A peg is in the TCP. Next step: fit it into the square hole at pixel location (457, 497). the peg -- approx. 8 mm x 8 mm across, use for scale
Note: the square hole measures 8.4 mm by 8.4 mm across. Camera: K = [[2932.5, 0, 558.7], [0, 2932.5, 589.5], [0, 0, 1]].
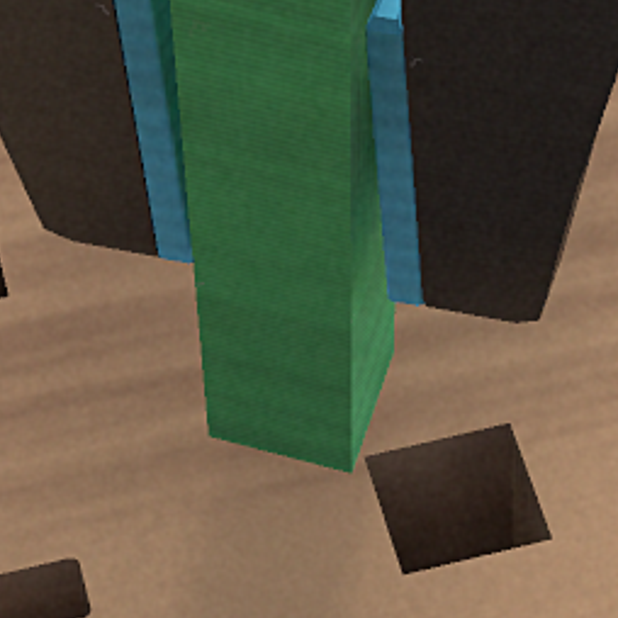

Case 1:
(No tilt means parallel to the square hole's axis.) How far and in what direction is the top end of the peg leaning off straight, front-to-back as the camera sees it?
8° toward the camera

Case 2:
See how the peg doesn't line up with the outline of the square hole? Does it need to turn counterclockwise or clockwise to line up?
counterclockwise

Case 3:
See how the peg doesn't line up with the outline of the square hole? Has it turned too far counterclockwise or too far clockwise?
clockwise

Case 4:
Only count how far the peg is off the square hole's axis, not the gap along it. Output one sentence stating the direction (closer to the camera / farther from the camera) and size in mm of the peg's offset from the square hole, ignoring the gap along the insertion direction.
The peg is 5 mm farther from the camera.

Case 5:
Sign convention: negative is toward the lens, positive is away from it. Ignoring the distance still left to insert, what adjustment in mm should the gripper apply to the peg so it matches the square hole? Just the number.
-5

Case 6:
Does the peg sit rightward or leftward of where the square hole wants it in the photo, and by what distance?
Leftward, 8 mm

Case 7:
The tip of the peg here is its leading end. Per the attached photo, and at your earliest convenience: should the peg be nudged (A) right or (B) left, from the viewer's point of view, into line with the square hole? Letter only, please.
A

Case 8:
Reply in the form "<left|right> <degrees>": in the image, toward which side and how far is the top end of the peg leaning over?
right 3

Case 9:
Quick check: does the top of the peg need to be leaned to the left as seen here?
Yes.

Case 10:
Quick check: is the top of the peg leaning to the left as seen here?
No.
